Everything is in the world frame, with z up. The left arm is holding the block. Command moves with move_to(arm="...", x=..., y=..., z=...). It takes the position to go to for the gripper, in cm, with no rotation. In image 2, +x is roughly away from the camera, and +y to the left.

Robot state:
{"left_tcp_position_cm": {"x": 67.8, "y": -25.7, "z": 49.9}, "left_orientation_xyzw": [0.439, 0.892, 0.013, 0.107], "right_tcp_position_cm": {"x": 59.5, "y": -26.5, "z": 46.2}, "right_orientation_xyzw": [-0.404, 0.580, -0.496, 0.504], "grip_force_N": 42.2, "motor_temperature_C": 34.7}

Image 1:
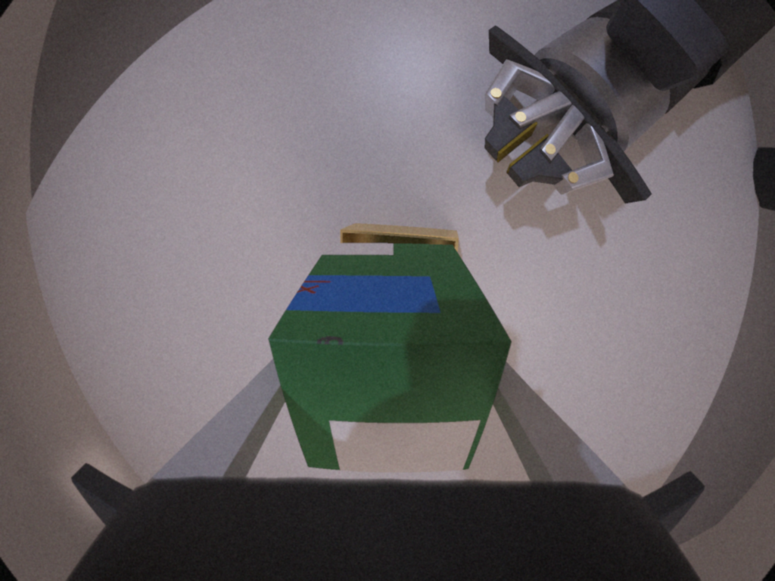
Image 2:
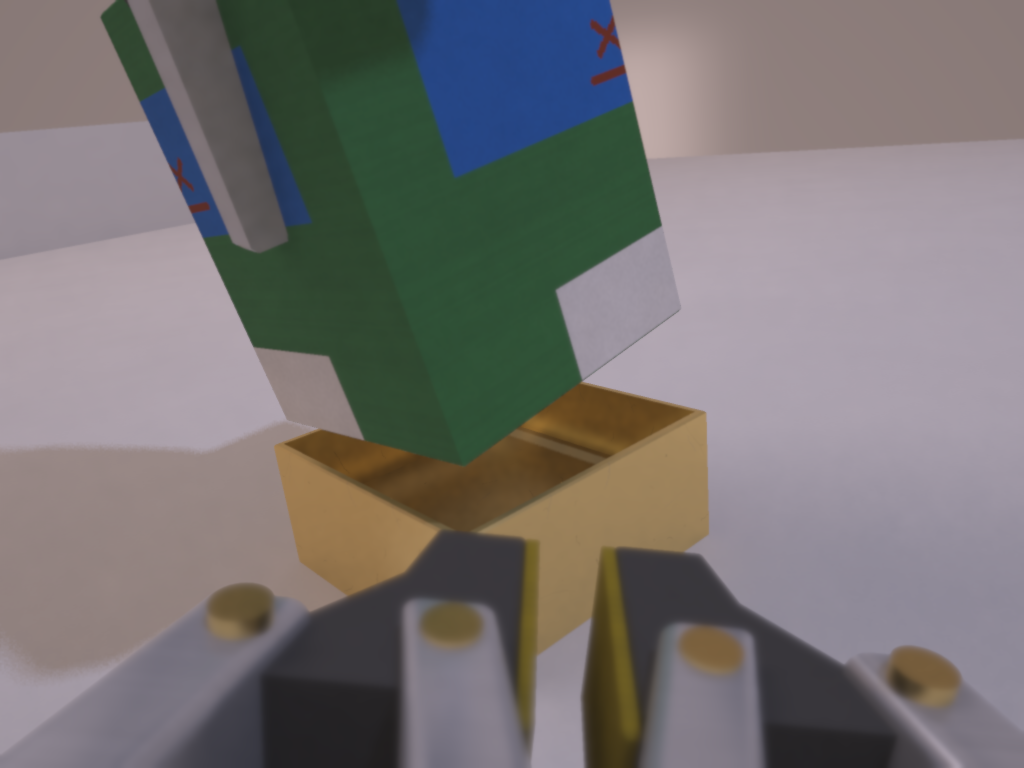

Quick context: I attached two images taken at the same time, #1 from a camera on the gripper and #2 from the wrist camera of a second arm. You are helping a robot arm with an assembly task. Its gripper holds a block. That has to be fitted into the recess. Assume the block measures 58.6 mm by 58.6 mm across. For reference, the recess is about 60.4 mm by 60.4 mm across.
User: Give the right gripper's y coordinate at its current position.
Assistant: -26.5
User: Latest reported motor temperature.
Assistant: 34.7 C
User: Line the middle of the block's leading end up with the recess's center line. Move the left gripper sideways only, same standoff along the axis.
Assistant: move_to(arm="left", x=67.8, y=-25.7, z=49.9)
